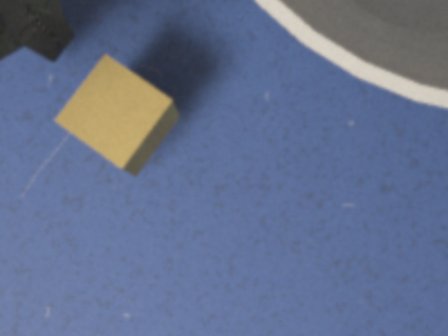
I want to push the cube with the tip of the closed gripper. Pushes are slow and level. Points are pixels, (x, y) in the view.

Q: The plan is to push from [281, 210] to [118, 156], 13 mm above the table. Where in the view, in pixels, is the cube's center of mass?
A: [121, 118]

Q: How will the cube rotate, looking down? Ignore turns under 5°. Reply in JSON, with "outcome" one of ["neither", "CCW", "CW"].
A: {"outcome": "CW"}
